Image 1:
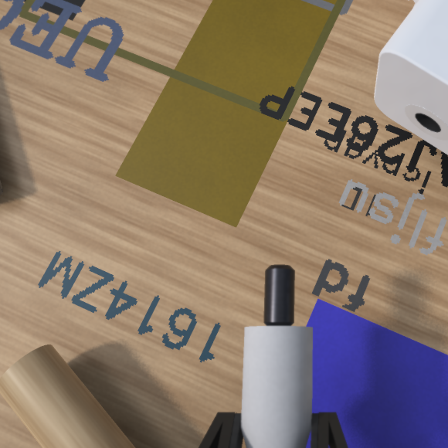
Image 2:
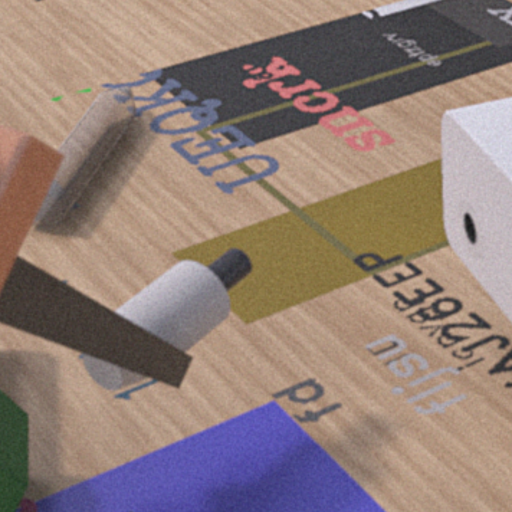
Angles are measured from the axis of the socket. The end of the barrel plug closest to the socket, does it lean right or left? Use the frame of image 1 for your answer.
It leans left.

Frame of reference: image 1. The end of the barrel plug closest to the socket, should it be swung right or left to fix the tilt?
It should be swung right.

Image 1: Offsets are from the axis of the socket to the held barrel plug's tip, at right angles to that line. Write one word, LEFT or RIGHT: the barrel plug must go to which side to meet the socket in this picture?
RIGHT

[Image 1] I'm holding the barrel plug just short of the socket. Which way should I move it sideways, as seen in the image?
Right.

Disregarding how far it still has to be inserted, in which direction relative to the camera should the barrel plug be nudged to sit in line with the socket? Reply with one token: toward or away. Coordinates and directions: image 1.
toward
